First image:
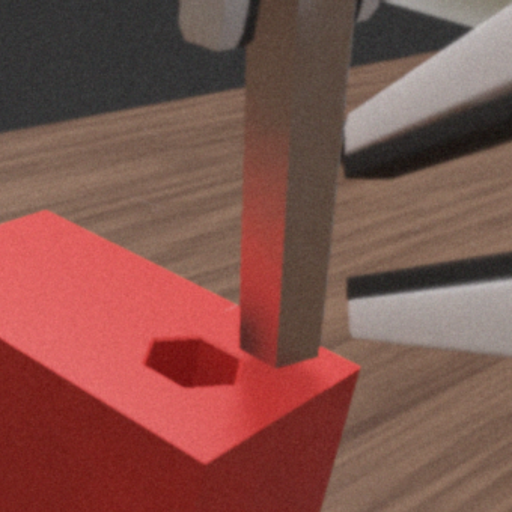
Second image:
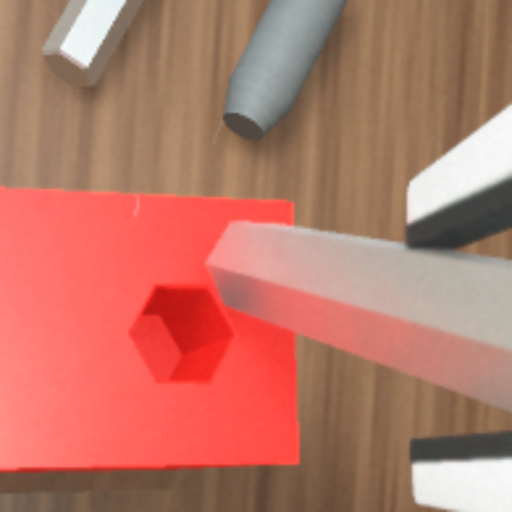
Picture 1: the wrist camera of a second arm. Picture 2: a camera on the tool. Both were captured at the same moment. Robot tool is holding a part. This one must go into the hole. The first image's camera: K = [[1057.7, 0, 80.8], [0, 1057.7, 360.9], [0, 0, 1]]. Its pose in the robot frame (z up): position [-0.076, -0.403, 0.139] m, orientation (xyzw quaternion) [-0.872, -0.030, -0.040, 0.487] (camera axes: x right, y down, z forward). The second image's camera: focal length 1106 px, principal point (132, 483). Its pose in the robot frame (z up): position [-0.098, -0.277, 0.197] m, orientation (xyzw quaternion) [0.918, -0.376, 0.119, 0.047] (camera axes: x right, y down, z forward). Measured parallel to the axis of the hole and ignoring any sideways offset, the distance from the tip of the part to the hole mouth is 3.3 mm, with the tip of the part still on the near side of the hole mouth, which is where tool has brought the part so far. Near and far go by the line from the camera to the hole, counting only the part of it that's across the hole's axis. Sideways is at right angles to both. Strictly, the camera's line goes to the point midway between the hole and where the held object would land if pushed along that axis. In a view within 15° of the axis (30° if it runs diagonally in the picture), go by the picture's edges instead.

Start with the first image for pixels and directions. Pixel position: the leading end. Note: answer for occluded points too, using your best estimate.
(280, 341)

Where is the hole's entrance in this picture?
(193, 360)

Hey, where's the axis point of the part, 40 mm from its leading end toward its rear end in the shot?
(300, 38)

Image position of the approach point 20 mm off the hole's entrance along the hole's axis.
(220, 210)

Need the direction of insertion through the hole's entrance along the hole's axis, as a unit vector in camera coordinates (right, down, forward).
[-0.10, 0.85, 0.52]

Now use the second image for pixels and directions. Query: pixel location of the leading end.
(247, 264)

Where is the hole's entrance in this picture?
(184, 333)

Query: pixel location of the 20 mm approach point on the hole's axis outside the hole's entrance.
(243, 307)

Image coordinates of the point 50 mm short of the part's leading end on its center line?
(493, 327)

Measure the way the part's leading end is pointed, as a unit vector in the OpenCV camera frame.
[-0.27, -0.28, 0.92]

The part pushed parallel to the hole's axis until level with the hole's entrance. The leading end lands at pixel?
(238, 269)

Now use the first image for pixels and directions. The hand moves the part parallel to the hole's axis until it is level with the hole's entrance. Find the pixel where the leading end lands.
(275, 364)

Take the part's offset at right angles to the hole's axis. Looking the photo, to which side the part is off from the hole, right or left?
Right

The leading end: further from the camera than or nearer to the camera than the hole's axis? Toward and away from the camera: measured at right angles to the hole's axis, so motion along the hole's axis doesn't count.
Further

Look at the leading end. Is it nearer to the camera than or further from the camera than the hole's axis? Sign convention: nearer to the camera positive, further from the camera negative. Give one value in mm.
-3.1

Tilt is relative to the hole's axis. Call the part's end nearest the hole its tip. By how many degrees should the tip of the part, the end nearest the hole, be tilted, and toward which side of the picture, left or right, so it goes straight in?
7.2° to the left

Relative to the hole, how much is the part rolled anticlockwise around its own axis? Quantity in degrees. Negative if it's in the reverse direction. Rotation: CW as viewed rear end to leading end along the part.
0.0

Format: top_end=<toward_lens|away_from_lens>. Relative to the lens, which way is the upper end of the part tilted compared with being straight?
top_end=toward_lens

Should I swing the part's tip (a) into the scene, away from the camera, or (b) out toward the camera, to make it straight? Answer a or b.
b
